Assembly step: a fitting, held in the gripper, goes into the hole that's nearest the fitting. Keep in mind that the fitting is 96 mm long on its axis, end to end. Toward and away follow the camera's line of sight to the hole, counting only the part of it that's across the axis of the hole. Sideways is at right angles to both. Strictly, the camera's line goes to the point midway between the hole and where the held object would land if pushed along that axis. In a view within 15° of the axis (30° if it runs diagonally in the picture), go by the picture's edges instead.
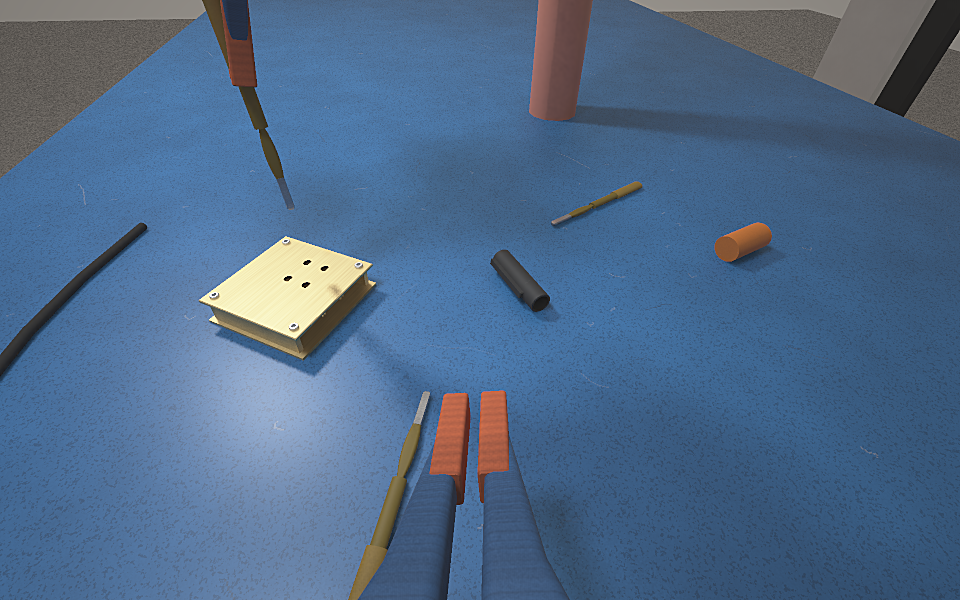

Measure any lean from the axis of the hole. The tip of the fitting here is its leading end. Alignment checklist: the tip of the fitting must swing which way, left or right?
left
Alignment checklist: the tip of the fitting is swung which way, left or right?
right
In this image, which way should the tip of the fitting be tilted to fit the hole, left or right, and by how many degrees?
Left, 4 degrees
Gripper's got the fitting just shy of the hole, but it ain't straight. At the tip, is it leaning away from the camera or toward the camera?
Toward
